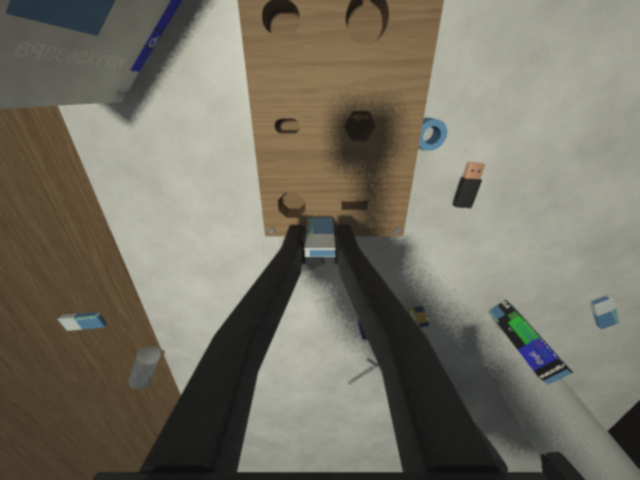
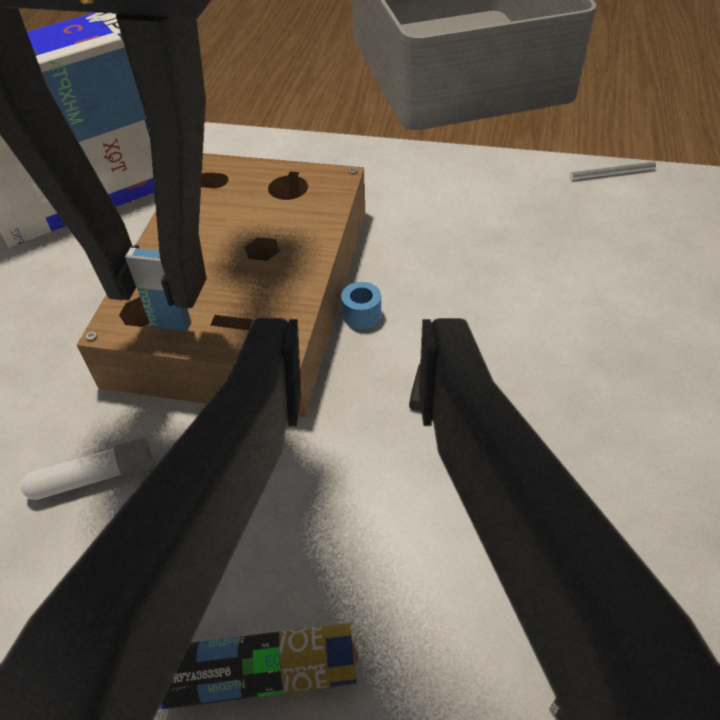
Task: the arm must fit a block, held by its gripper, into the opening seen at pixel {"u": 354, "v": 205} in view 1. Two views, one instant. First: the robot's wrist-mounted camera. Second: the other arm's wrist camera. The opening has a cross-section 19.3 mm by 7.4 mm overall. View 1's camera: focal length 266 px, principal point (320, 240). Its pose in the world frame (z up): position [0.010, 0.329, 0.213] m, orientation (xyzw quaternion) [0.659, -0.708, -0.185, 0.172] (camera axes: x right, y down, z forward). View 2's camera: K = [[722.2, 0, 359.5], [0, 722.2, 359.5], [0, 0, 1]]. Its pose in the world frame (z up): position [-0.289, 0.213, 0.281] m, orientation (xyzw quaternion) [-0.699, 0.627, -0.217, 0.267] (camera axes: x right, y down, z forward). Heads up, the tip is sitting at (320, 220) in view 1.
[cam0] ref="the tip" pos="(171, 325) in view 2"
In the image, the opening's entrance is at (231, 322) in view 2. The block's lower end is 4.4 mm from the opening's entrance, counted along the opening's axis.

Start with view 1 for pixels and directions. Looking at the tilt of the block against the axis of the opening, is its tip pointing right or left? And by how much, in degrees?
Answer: 0.0°
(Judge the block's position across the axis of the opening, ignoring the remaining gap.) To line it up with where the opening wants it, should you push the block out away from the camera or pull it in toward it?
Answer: Pull in
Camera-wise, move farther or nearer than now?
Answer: Nearer
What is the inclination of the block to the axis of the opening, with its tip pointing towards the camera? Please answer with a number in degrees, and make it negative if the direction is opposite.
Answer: 0.0
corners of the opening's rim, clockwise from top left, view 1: (341, 200), (368, 200), (367, 210), (341, 210)
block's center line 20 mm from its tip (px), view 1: (320, 233)
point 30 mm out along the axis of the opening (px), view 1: (360, 223)
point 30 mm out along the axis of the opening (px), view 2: (220, 276)
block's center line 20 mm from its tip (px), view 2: (161, 294)
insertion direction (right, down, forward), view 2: [0.03, 0.65, 0.76]
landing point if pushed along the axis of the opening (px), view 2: (173, 331)
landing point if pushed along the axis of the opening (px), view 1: (320, 218)
